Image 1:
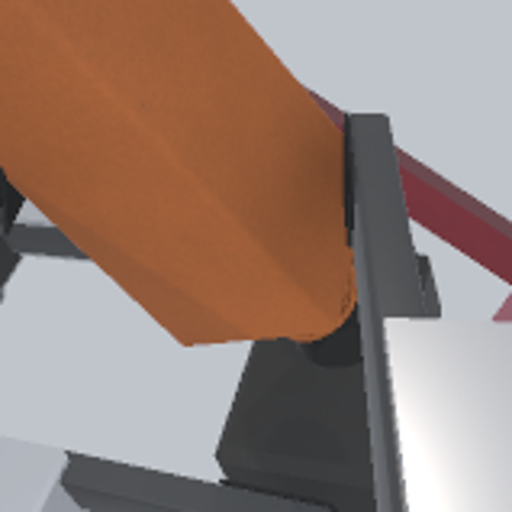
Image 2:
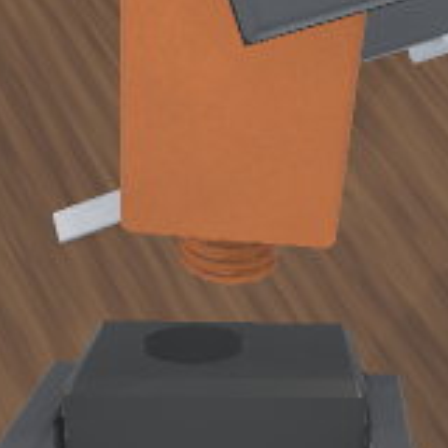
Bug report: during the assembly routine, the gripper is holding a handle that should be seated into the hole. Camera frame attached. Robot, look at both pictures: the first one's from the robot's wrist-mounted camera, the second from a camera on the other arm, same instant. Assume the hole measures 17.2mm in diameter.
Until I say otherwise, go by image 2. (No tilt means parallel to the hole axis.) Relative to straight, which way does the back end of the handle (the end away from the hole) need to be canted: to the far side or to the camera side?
Far side
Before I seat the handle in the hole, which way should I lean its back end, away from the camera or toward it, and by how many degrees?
Away from the camera, by 18 degrees.
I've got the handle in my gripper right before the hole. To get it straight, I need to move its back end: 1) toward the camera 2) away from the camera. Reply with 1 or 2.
2
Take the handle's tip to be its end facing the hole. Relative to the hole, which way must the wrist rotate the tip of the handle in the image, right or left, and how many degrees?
Right, 3 degrees
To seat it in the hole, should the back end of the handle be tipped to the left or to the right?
left
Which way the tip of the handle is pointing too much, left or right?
It points too much to the left.
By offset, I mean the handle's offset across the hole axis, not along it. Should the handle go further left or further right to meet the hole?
left
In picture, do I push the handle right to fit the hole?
No
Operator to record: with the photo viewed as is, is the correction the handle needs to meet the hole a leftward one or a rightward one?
Leftward
